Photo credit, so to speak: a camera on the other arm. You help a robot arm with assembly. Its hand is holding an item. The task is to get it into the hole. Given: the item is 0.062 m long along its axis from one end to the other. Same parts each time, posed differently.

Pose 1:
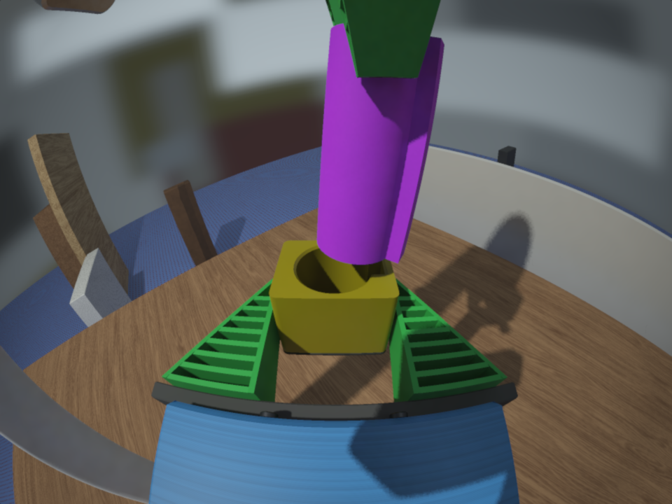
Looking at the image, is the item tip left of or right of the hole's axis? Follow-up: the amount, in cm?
right, 0.65 cm

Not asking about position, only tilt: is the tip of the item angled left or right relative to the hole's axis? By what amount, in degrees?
left, 4°

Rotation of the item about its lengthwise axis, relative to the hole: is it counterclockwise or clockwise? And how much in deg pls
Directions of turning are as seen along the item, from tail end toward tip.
clockwise, 29°

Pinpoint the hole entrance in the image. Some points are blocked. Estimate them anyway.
x=334, y=265

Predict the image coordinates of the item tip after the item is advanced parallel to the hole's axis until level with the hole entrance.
x=353, y=263

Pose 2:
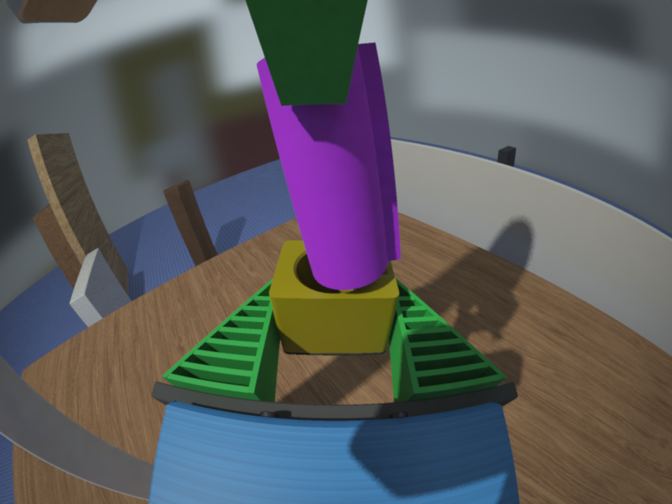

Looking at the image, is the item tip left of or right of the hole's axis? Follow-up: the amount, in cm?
right, 0.50 cm

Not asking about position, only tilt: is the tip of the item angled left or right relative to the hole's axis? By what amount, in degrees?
right, 10°

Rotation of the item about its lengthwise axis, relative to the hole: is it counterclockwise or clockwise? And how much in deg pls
counterclockwise, 6°

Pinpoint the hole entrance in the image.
x=334, y=265

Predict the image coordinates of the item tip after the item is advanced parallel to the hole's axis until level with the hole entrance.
x=349, y=272

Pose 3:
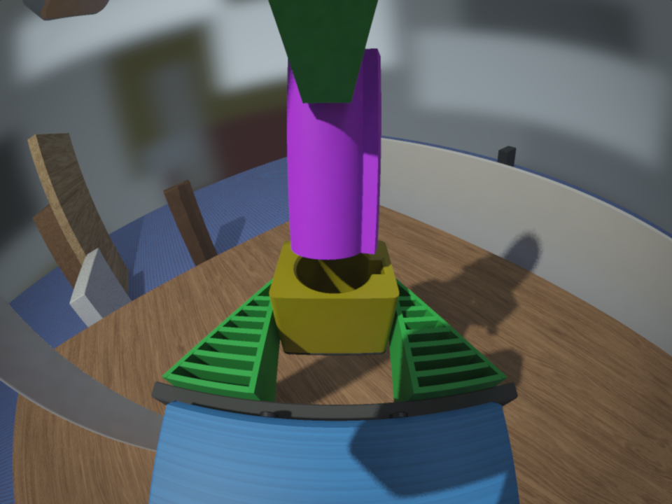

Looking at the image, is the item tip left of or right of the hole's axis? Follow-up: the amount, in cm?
left, 0.20 cm

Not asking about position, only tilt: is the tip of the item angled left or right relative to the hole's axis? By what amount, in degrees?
0°

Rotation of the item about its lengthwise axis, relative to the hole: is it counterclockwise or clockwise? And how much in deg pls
clockwise, 17°

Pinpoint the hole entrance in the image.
x=334, y=265

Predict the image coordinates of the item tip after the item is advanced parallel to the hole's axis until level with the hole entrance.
x=328, y=262

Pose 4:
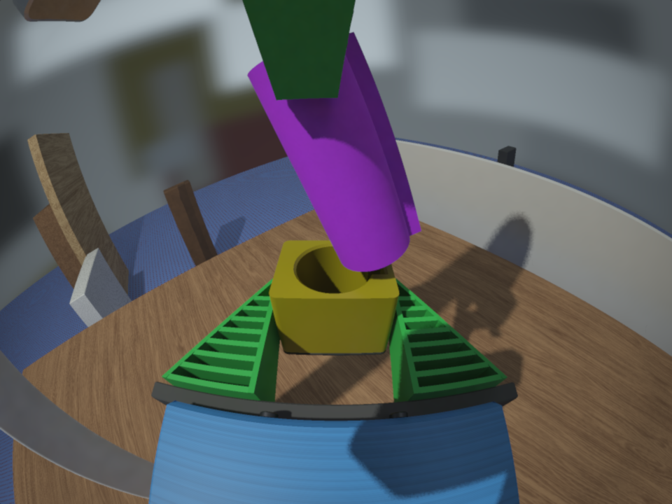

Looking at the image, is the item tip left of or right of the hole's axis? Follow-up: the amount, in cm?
right, 1.28 cm

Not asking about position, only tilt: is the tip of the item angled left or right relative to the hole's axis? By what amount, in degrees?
right, 22°

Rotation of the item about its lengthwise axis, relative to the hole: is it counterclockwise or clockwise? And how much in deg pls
counterclockwise, 9°

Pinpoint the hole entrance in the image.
x=334, y=265

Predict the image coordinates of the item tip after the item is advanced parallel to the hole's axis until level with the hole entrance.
x=372, y=263

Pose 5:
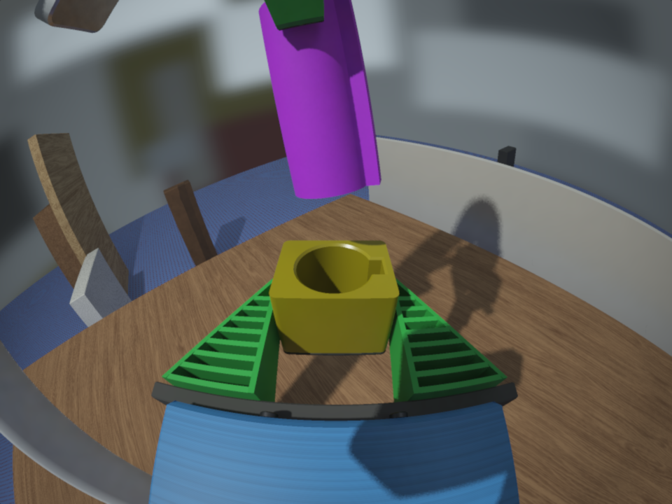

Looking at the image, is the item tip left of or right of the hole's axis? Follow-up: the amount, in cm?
left, 0.07 cm

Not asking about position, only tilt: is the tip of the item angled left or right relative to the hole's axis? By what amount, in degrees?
right, 9°

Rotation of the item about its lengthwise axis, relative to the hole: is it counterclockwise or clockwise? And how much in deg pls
clockwise, 13°

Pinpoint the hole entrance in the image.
x=334, y=265

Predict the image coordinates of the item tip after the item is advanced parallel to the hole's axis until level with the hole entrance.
x=332, y=248

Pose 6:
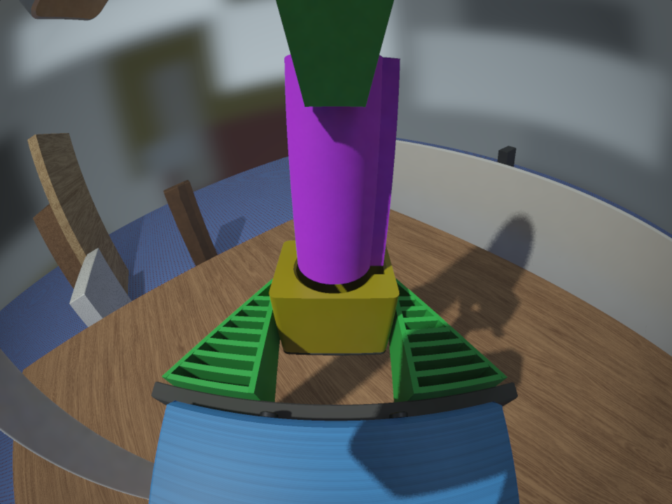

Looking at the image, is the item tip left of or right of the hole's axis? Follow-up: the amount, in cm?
0.00 cm

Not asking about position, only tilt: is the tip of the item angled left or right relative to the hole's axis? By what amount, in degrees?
0°

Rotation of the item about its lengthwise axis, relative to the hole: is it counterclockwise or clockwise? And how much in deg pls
0°

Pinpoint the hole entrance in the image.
x=334, y=265

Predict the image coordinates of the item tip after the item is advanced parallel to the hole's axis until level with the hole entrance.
x=334, y=265

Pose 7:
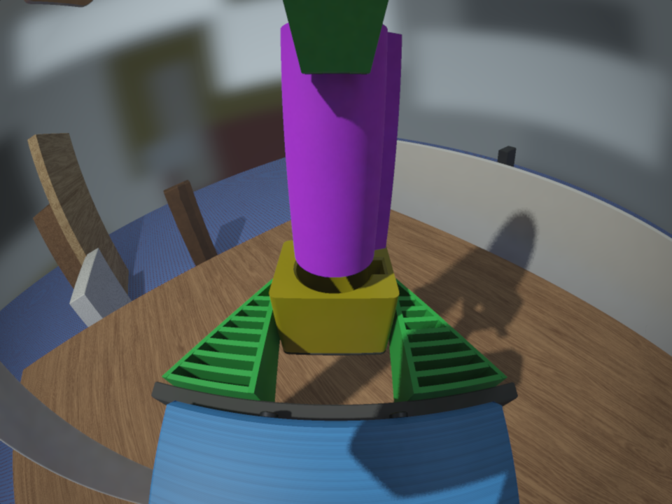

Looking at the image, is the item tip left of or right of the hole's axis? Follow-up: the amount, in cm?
right, 0.01 cm

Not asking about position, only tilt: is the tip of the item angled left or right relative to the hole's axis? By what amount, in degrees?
0°

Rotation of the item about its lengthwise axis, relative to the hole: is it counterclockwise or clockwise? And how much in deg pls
counterclockwise, 18°

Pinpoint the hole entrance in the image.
x=334, y=265

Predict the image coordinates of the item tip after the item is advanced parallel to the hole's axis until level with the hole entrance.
x=334, y=273

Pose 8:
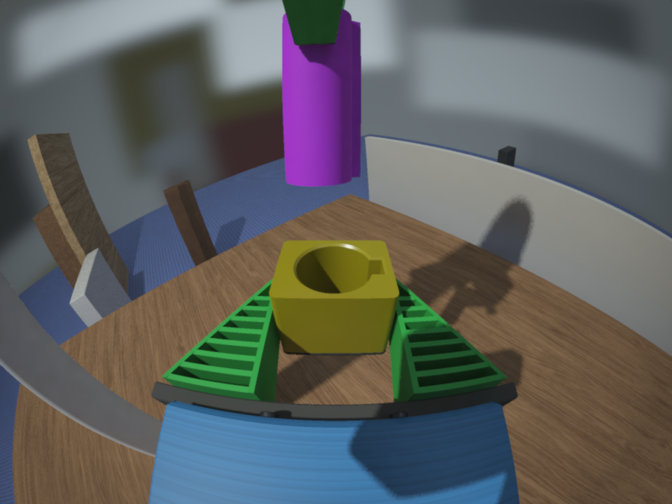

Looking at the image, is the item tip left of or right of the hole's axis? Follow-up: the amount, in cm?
left, 0.48 cm

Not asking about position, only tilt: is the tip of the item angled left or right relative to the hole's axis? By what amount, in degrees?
0°

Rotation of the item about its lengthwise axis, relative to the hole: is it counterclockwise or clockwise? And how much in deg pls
counterclockwise, 27°

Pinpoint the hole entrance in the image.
x=334, y=265

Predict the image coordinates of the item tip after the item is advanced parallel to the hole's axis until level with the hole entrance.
x=320, y=232
